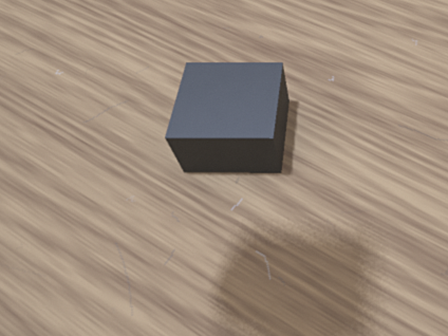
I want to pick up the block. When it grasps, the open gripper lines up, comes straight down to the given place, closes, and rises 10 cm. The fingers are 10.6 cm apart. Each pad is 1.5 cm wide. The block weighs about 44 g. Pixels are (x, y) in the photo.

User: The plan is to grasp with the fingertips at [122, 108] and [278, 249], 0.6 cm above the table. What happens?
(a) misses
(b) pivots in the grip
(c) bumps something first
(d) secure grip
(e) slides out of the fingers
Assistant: e
